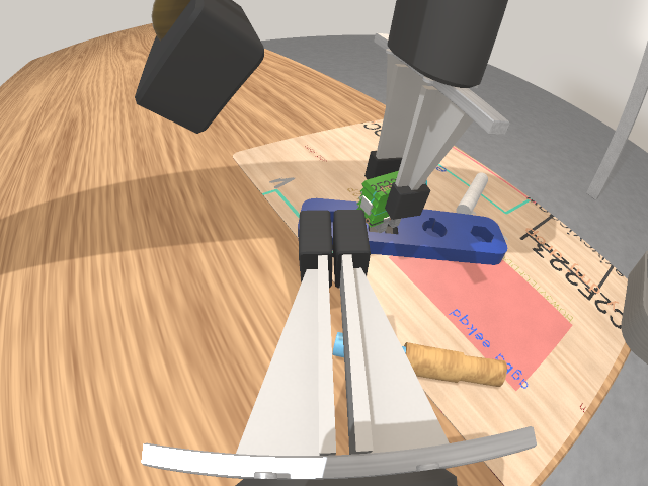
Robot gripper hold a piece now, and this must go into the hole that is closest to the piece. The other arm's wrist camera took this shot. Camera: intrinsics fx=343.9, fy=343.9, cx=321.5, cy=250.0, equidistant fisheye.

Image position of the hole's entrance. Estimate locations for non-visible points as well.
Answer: (382, 223)
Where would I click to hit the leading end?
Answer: (381, 221)
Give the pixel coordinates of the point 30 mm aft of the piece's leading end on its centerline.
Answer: (393, 184)
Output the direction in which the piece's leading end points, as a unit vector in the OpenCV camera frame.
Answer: [-0.11, 0.64, 0.76]
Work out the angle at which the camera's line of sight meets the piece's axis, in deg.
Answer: 47°
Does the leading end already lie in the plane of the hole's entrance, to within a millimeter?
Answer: no
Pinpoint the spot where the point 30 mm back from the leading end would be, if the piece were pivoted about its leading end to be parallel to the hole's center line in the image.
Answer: (389, 181)
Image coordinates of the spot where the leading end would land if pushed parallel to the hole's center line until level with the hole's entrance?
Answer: (379, 231)
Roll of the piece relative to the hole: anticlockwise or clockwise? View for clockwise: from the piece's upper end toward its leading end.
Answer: anticlockwise
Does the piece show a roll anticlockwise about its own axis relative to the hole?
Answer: yes
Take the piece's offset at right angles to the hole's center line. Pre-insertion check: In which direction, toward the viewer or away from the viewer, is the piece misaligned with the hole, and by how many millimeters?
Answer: Toward the viewer, 9.5 mm
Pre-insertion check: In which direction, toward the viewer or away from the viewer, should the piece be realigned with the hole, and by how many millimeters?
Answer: Away from the viewer, 9.5 mm
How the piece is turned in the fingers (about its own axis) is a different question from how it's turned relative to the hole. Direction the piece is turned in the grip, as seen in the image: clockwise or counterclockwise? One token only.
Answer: counterclockwise
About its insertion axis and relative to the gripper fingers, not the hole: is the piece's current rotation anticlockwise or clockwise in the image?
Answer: anticlockwise
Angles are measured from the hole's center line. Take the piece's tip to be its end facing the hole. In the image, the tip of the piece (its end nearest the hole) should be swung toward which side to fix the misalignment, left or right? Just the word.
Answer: right
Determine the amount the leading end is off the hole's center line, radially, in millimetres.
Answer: 9.6 mm
